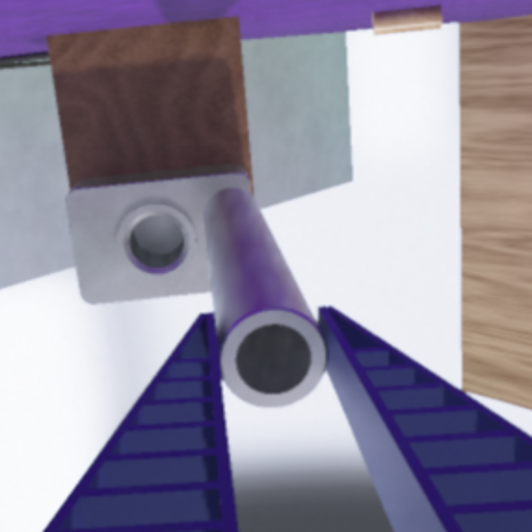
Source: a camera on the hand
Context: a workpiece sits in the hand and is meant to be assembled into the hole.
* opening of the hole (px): (156, 243)
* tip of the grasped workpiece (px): (232, 215)
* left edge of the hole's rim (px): (129, 243)
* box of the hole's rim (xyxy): [129, 216, 184, 269]
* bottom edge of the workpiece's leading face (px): (232, 243)
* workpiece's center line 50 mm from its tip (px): (242, 251)
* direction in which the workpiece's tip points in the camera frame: [-0.04, -0.26, 0.97]
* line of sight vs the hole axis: 15 deg
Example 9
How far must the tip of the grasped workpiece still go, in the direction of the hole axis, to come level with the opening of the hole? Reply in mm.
Can't tell exactly from nearly end-on: about 1 to 30 mm. A look from the side would help.
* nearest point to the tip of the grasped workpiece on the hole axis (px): (153, 255)
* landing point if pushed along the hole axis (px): (229, 206)
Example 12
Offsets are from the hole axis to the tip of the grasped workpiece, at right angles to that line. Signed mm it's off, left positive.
-28.4 mm
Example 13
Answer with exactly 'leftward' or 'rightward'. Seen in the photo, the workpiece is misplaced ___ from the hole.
rightward
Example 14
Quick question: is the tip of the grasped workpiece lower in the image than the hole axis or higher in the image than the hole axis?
higher
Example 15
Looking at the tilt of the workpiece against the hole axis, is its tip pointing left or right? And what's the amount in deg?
left, 1 deg
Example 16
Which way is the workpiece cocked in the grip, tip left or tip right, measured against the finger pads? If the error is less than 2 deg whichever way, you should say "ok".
ok
